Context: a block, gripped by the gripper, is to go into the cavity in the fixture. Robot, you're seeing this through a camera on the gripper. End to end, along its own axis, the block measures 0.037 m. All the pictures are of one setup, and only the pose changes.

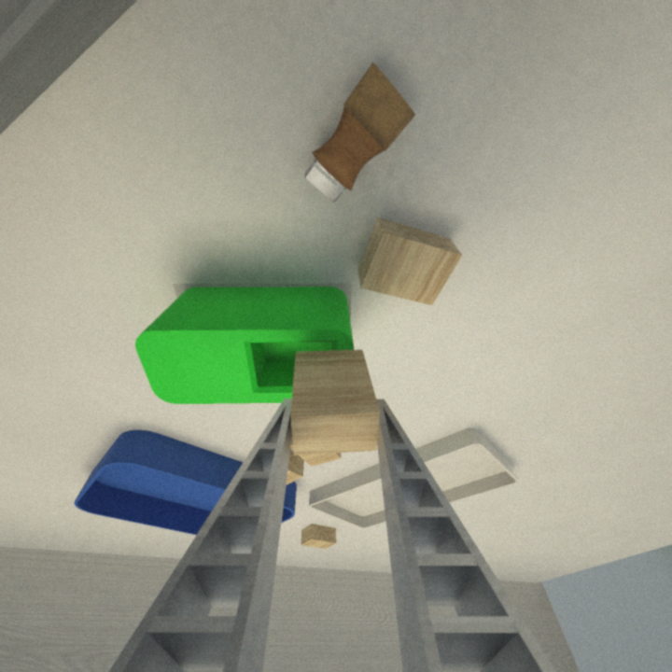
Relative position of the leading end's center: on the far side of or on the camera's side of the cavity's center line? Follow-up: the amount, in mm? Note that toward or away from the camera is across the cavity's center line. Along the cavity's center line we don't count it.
camera's side, 2.2 mm

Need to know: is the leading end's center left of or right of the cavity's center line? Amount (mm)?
right, 15.6 mm

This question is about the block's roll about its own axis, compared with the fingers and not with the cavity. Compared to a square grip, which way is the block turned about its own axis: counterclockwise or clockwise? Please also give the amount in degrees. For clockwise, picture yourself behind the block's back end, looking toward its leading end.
counterclockwise, 0.1°
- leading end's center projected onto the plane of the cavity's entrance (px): (329, 366)
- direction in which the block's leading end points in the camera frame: [-0.07, -0.49, 0.87]

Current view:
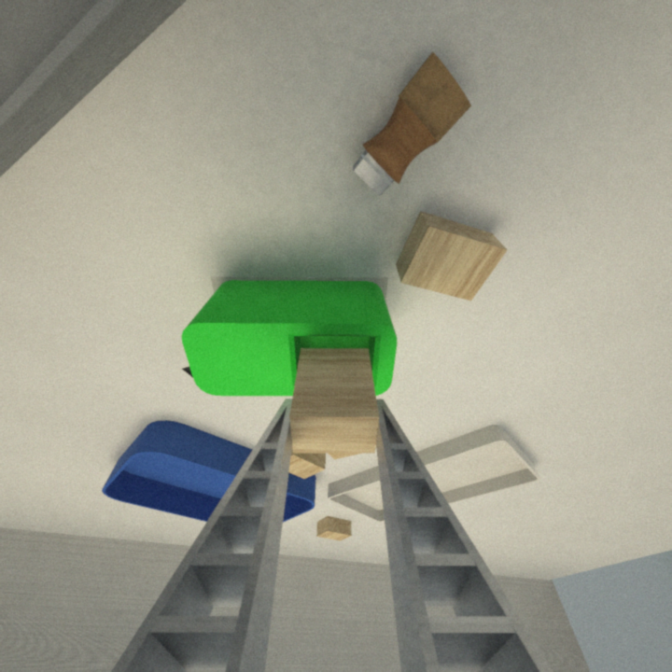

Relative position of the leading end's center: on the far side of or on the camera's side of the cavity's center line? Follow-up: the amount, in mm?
0.0 mm

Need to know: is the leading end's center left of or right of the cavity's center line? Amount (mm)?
0.0 mm

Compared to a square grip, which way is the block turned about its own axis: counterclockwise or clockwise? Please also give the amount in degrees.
0.0°
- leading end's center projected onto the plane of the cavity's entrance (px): (334, 361)
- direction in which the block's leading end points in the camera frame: [0.00, -0.53, 0.85]

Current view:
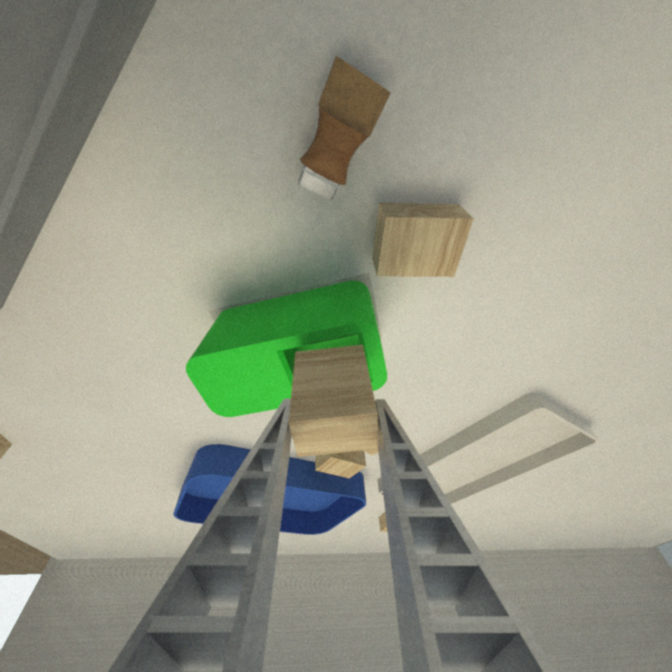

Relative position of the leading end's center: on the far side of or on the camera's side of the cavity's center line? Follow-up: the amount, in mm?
camera's side, 5.3 mm

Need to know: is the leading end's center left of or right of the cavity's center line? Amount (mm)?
right, 2.1 mm

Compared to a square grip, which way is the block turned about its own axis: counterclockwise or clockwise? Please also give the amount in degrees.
counterclockwise, 5.7°
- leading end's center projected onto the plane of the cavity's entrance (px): (331, 356)
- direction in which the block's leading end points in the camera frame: [-0.05, -0.54, 0.84]
